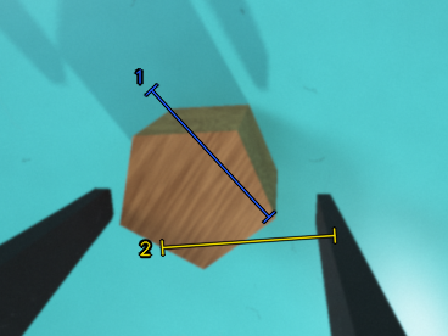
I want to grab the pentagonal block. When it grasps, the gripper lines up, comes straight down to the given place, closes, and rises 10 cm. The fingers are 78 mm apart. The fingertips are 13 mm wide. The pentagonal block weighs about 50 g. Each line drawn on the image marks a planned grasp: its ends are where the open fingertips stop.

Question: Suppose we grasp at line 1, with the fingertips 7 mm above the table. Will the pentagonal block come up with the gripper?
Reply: Yes
